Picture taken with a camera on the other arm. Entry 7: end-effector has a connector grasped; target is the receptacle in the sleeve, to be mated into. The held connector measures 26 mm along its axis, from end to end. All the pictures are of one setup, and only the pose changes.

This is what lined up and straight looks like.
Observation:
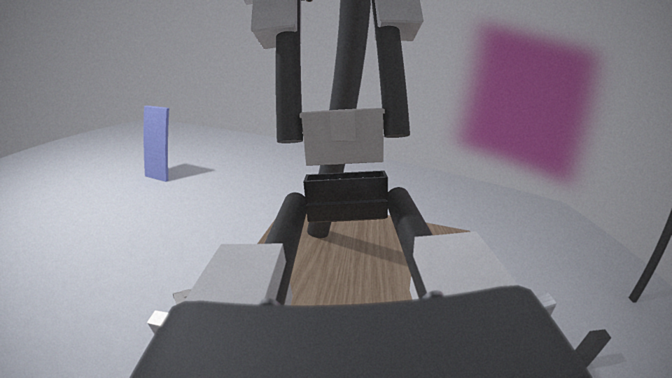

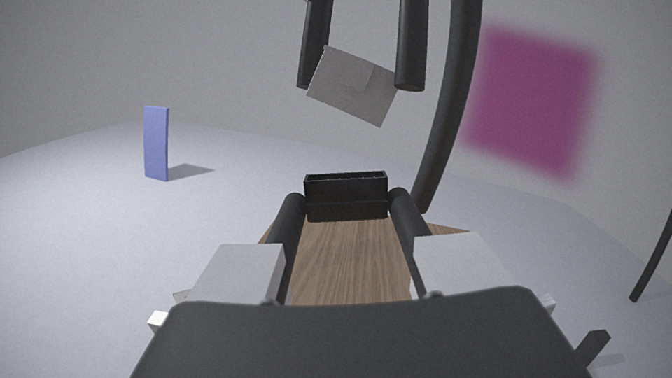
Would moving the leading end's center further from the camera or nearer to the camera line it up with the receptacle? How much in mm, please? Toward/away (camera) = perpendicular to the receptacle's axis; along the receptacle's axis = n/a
further, 2.3 mm
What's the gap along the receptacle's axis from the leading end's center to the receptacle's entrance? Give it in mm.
33.6 mm
